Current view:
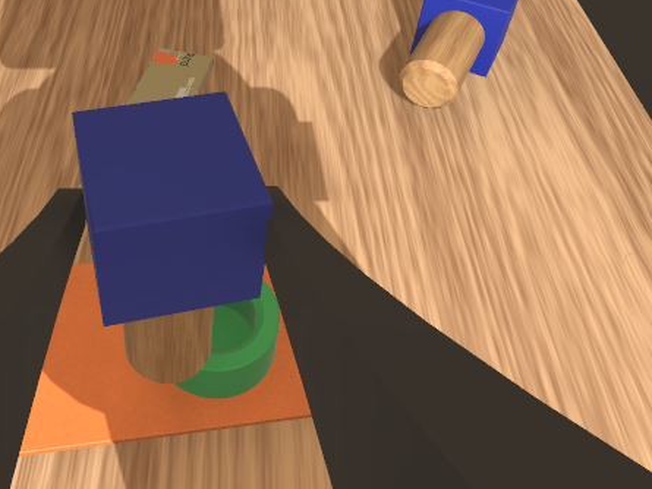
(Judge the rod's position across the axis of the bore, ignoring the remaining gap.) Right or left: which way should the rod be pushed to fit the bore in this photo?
It should be pushed to the right.
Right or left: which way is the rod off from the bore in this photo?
It's off to the left.
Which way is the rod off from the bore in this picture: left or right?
left
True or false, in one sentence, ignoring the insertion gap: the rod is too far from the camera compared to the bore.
False, it is not too far from the camera.
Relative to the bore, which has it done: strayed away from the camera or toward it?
toward
